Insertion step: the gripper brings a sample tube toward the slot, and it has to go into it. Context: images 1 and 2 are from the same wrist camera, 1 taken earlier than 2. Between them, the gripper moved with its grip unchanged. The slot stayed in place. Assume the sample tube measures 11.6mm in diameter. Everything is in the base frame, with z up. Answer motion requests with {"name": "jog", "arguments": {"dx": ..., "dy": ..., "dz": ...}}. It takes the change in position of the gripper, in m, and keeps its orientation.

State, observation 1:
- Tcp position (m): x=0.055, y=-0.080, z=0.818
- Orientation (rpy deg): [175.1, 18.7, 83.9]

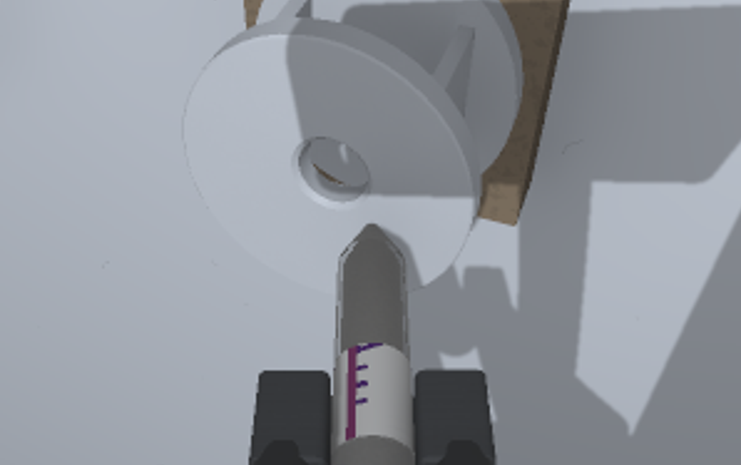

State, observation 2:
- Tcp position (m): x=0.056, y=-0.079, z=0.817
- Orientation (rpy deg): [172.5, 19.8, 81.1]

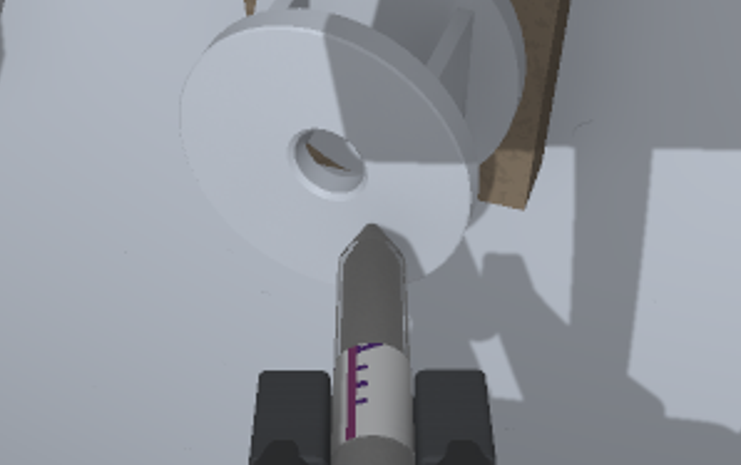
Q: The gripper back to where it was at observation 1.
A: {"name": "jog", "arguments": {"dx": -0.001, "dy": -0.001, "dz": 0.001}}
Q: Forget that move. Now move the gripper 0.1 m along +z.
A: {"name": "jog", "arguments": {"dx": 0.000, "dy": 0.000, "dz": 0.100}}
